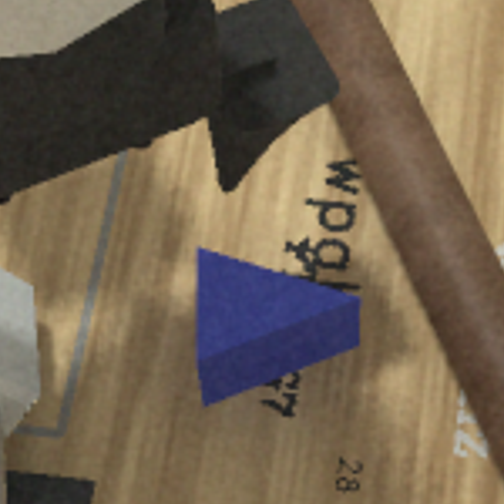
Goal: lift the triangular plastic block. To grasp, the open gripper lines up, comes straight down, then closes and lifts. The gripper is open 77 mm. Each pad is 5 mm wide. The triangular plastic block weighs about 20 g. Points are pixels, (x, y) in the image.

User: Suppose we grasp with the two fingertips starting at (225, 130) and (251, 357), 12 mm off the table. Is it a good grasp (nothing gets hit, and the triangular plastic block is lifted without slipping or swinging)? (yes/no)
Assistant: no
